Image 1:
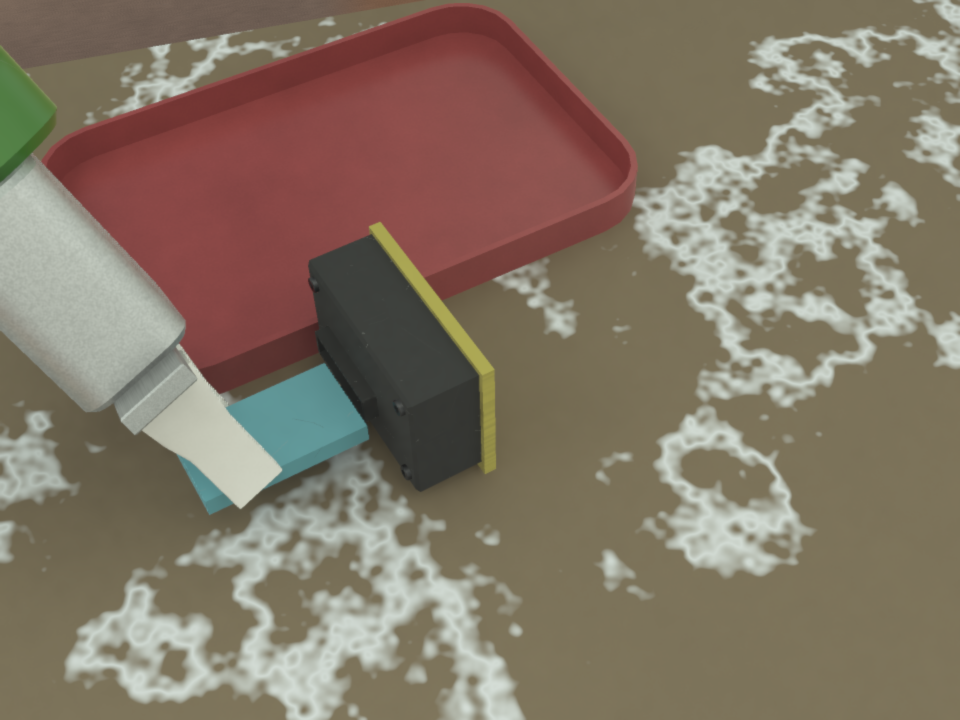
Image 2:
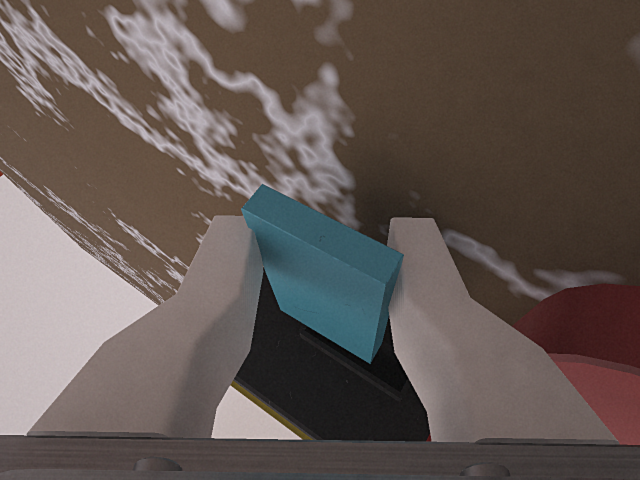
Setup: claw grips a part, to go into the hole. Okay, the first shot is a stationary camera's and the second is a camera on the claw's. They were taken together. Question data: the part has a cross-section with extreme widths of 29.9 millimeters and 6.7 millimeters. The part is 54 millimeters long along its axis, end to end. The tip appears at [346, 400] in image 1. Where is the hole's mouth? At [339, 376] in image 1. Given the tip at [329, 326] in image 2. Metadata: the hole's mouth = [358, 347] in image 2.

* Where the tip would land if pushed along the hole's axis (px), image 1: [353, 397]
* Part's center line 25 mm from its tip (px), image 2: [326, 292]
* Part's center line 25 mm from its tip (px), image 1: [274, 433]
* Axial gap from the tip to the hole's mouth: 2.4 mm

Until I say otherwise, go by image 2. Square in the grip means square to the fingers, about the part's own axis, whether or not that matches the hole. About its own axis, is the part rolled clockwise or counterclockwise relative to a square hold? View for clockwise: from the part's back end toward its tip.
Clockwise

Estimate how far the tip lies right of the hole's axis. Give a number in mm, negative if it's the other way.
-7.9

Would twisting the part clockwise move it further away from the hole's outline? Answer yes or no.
No
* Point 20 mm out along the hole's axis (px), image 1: [283, 402]
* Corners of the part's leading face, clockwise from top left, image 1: [324, 362], [367, 425], [369, 438], [327, 376]
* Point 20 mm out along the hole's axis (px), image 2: [359, 325]
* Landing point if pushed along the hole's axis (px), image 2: [330, 328]

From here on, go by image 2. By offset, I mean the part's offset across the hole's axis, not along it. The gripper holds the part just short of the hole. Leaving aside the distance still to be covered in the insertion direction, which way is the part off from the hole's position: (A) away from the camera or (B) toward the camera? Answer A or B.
A

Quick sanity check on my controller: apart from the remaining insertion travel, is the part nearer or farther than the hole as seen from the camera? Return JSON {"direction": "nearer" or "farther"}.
{"direction": "farther"}
